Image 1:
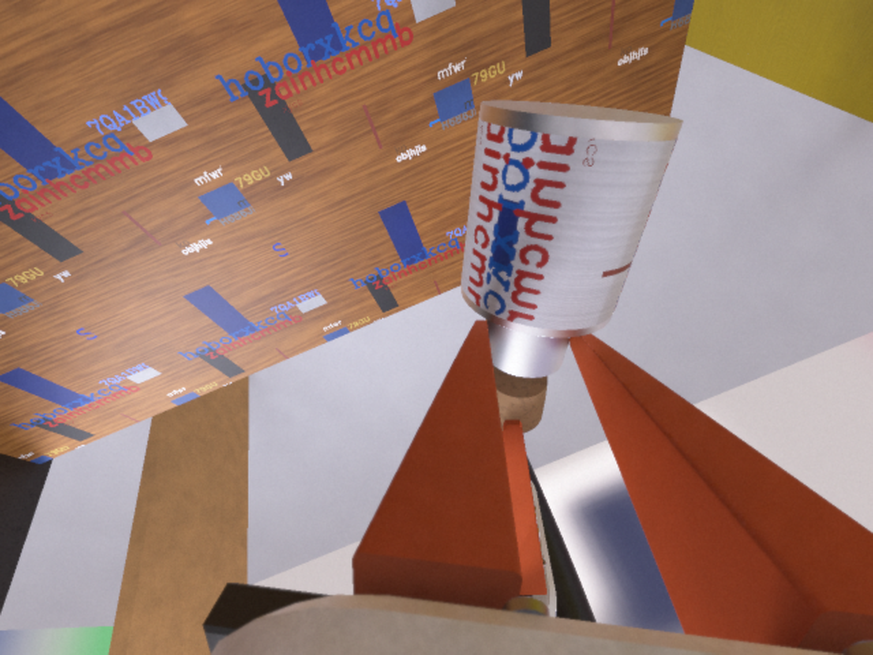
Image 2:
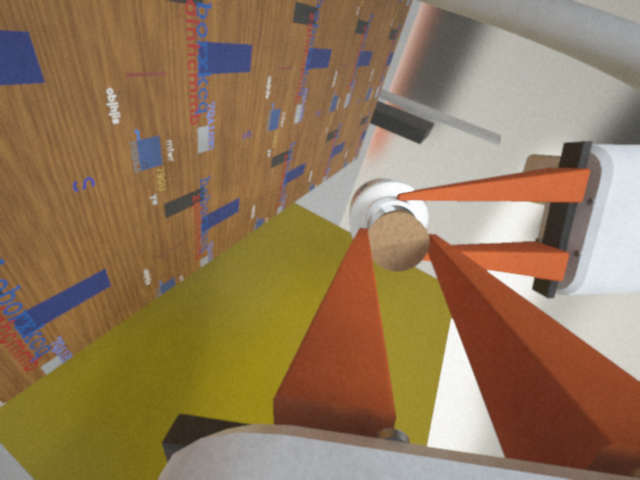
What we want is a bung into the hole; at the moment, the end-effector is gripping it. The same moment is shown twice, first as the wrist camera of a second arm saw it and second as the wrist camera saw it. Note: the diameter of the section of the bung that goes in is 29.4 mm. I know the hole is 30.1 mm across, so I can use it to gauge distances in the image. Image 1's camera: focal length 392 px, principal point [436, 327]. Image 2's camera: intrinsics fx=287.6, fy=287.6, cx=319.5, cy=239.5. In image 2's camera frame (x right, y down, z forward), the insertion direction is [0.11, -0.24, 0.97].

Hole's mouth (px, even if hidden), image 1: [521, 351]
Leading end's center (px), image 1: [516, 373]
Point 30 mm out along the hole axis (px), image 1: [509, 403]
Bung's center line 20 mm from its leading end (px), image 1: [509, 402]
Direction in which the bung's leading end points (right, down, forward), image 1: [0.03, -0.75, -0.66]
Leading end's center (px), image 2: [396, 232]
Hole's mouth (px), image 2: [393, 228]
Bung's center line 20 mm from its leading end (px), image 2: [396, 241]
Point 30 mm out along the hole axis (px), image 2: [401, 239]
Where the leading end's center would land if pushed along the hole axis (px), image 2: [393, 228]
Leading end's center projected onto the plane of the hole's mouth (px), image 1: [521, 351]
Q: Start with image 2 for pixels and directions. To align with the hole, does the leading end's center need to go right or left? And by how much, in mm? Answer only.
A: 0 mm
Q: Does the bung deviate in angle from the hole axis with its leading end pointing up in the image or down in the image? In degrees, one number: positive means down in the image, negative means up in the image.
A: -1
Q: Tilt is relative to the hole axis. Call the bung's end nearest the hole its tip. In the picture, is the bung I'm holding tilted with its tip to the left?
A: No
